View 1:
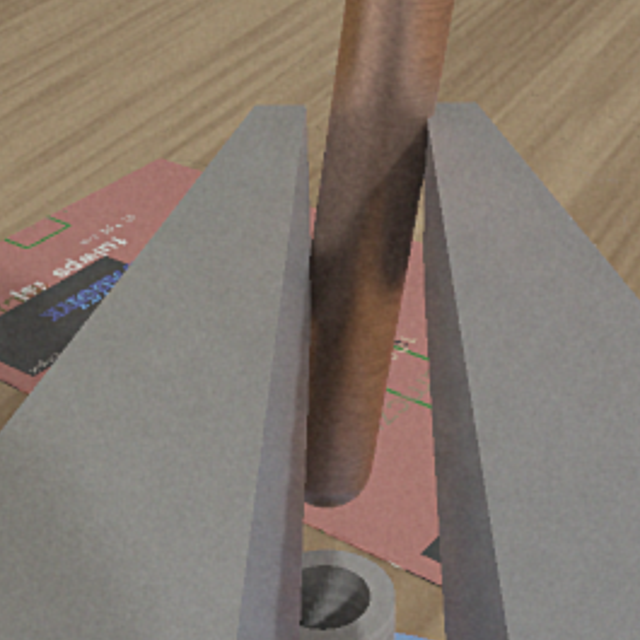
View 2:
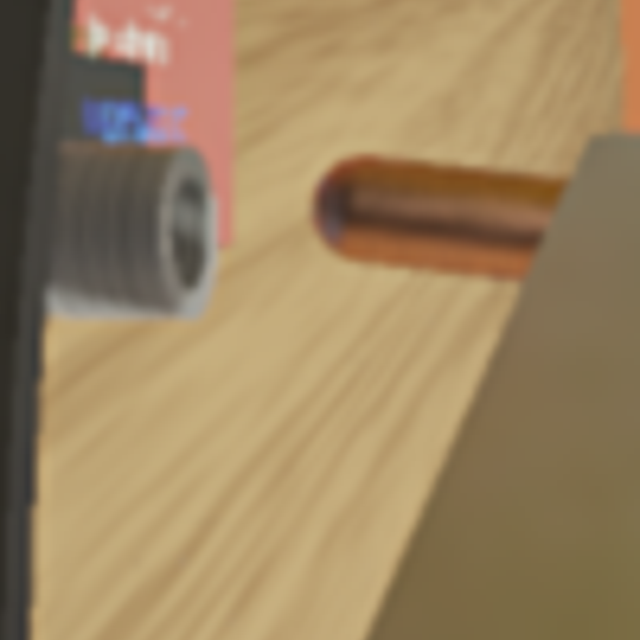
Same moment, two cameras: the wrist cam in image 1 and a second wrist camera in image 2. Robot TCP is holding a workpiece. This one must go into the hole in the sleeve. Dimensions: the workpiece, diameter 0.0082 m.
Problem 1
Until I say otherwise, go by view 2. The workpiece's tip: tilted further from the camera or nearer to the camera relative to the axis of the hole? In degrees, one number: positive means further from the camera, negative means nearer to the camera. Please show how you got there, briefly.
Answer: If it were straight, the workpiece would be seen about 75° from end-on
It's seen about 80° from end-on
Its rear end leans 80 - 75 = 5° further from the camera, so its tip points nearer to the camera
Answer: -5
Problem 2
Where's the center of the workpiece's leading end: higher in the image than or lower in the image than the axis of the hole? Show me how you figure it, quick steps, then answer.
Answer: Tip at [312, 202], hole at [190, 232]
Gap along the axis ≈ 8.8 mm
Pushed straight in, it lands at [202, 202]
Its miss has a component of 29.5 px toward the top of the picture
Scale that way ≈ 13.35 px/mm
Offset = 29.5 / 13.35 = 2.2 mm
Answer: Higher
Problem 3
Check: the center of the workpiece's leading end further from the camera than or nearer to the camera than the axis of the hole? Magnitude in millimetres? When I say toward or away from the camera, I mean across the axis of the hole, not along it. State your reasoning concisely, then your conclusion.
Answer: View 2: tip at [312, 202], hole at [190, 232]
View 1: tip at [321, 497], hole at [323, 596]
Let g be the gap along the axis, d the offset away from view 2's camera, and s the offset downward in view 2
s ≈ -2.2 mm
In view 2 it looks 9.1 mm out along the axis: 0.94 g + 0.33 d = 9.1
In view 1 it looks 0.1 mm across the axis (right is positive): 0.65 d + 0.76 s = 0.1
Solving: g = 8.7 mm, d = 2.7 mm
Answer: Further, 2.7 mm
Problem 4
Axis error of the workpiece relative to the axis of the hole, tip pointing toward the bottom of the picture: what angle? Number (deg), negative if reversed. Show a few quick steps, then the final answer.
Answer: Tip at [312, 202]
10 mm back along its center line: [443, 218]
If it were straight, that would be at [442, 201]
The difference has a component of 16.8 px toward the bottom of the picture
At about 13.52 px/mm, that's 16.8 / 13.52 = 1.2 mm
Its rear end leans asin(1.2 / 10) = 7° that way, so its tip points toward the top of the picture
Answer: -7
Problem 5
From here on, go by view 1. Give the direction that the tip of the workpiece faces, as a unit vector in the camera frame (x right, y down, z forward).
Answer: [-0.13, 0.87, 0.48]
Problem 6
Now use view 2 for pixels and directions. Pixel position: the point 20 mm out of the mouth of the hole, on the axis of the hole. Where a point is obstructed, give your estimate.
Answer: [453, 232]
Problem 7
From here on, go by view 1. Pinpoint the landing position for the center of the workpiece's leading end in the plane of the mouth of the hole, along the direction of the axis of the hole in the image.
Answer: [323, 571]
